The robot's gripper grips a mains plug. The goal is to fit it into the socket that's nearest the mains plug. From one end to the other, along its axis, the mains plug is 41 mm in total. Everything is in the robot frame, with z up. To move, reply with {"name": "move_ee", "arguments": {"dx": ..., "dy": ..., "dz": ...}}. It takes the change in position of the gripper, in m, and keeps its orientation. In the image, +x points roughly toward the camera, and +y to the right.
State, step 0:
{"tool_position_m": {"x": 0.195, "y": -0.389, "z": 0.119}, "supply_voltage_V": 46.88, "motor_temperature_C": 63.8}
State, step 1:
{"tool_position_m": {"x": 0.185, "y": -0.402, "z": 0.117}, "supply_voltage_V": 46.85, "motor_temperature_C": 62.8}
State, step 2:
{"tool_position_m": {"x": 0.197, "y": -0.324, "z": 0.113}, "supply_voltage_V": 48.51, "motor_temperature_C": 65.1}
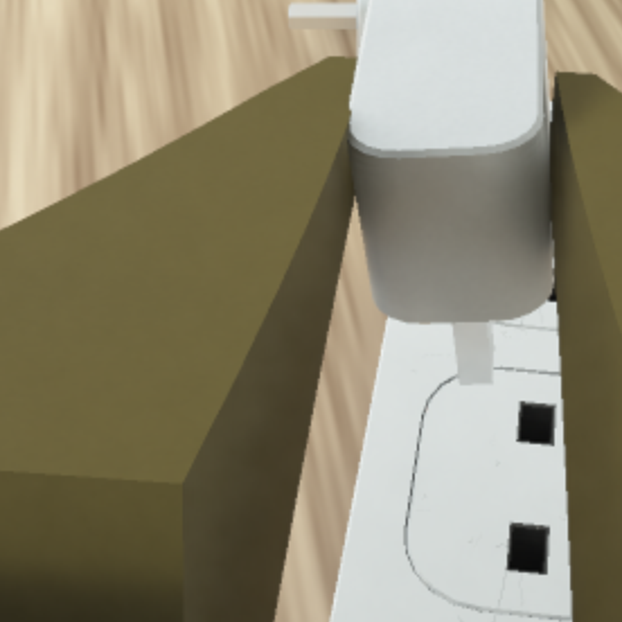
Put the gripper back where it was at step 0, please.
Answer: {"name": "move_ee", "arguments": {"dx": -0.002, "dy": -0.065, "dz": 0.006}}

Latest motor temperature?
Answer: 65.1 C

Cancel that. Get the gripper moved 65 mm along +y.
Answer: {"name": "move_ee", "arguments": {"dx": 0.000, "dy": 0.065, "dz": 0.000}}
